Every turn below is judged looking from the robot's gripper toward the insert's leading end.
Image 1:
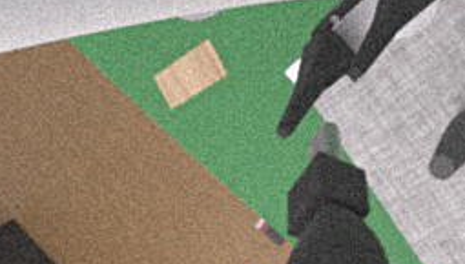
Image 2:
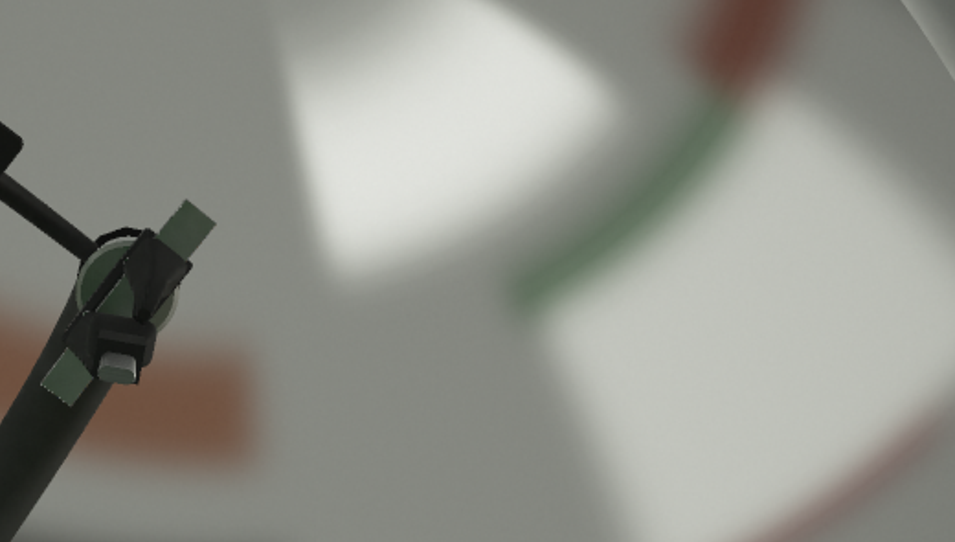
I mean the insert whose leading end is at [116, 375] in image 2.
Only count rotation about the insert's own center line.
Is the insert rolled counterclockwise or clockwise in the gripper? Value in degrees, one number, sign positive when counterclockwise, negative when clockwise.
-27.7
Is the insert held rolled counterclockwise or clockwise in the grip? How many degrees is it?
clockwise, 27.7°
